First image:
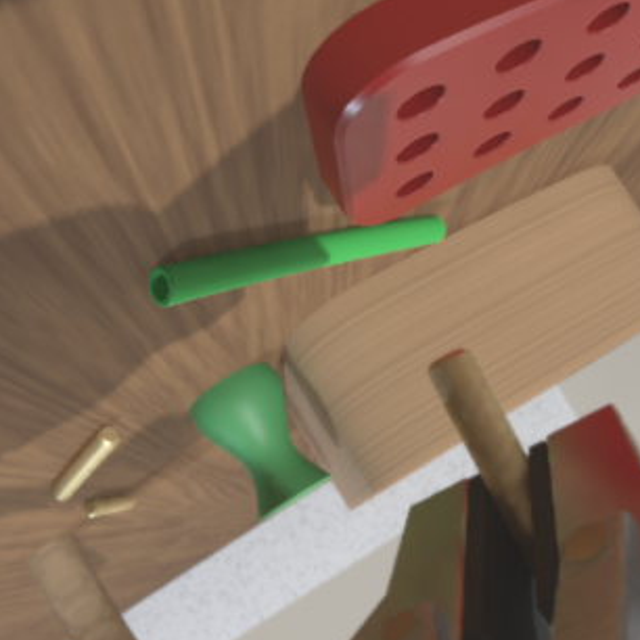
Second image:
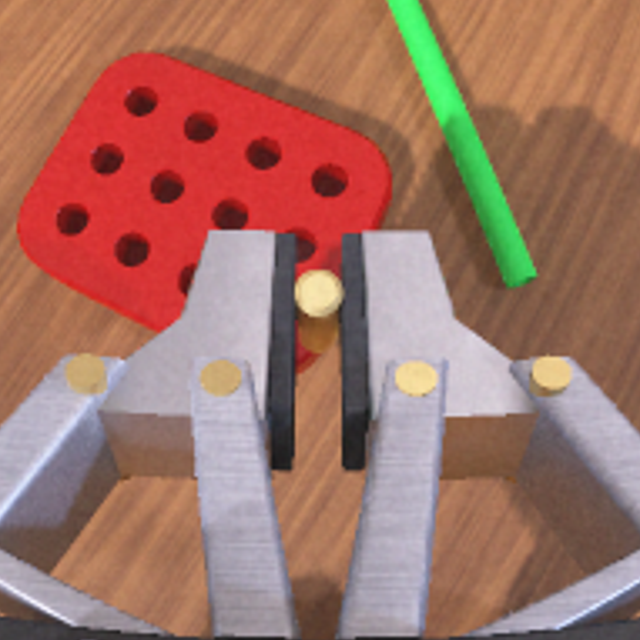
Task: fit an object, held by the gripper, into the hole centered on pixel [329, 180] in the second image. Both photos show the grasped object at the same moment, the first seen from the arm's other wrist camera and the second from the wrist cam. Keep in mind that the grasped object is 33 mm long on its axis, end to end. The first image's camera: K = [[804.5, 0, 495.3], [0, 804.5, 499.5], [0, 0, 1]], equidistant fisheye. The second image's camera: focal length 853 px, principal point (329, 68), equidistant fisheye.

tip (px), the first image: (445, 356)
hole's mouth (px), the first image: (415, 185)
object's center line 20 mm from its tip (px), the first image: (525, 505)
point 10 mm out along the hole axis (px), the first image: (446, 232)
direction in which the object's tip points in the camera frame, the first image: [-0.47, -0.88, -0.08]
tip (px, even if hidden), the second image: (318, 335)
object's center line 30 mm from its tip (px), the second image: (318, 296)
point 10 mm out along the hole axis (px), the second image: (327, 162)
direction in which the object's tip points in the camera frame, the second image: [-0.01, 0.46, 0.89]
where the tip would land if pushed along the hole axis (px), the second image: (328, 364)
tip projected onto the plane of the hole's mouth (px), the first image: (313, 145)
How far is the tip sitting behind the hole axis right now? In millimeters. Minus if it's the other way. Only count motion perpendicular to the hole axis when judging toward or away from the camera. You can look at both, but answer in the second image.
-38.0
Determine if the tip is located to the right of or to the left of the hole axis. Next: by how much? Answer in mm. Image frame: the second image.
left, 7.2 mm
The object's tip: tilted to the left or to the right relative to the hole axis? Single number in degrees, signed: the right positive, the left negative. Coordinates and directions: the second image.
-3
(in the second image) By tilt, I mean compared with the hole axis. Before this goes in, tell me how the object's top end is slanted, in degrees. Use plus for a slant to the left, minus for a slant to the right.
-3°
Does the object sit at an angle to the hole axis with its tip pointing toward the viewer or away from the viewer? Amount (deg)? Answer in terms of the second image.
away, 1°
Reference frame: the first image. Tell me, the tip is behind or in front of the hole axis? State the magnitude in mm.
in front, 37.6 mm
